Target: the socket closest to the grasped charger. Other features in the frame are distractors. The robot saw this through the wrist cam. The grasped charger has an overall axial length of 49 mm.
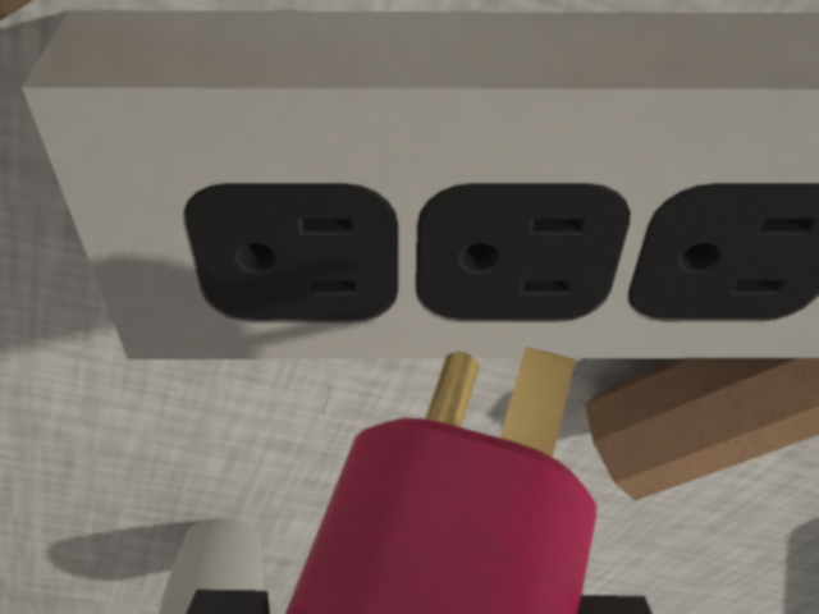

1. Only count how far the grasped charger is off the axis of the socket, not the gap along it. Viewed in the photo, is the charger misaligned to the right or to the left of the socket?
Left
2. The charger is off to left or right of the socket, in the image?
Left
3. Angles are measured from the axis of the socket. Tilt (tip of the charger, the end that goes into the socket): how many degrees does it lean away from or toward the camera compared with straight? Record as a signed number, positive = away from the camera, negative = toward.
-4°
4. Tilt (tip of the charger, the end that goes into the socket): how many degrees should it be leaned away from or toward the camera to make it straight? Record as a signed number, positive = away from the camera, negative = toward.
4°
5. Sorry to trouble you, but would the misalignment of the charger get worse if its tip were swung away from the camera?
No
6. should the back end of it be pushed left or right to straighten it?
right
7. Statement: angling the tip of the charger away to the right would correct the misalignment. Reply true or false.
false
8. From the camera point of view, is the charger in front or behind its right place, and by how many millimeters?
In front, 1 mm
